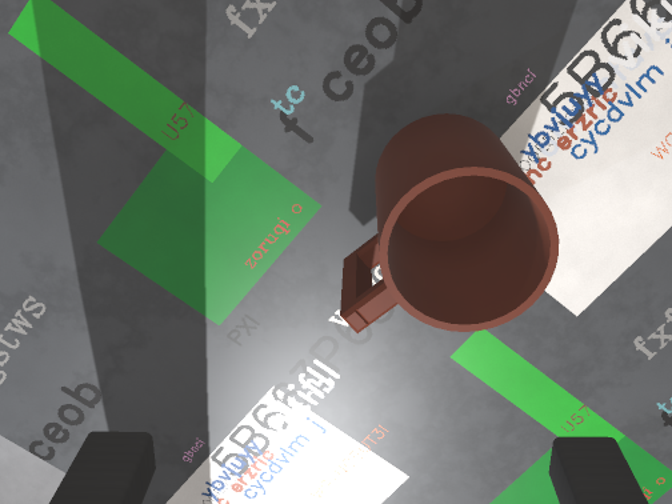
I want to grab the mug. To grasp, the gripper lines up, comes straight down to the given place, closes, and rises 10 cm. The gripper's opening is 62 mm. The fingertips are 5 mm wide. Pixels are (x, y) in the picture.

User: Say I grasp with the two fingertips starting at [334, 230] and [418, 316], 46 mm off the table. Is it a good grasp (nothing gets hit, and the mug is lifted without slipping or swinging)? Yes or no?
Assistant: Yes
